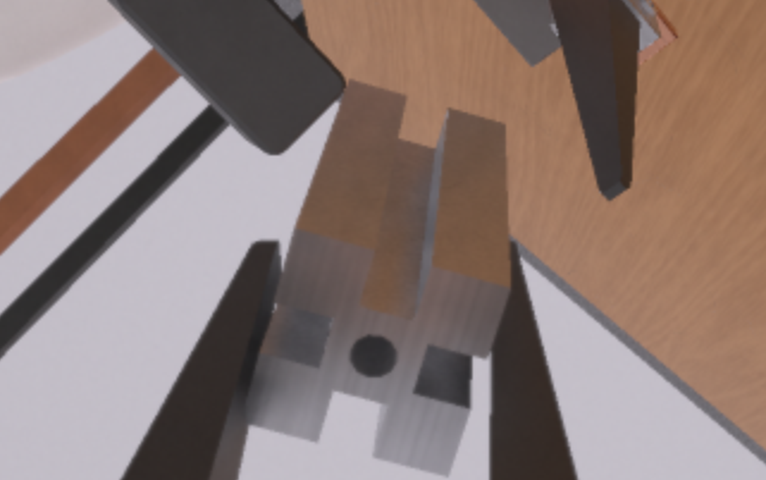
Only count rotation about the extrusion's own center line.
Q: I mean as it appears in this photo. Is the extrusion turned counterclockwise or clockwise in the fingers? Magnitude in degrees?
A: clockwise, 17 deg

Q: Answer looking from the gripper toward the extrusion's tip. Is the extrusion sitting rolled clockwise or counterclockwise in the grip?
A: clockwise
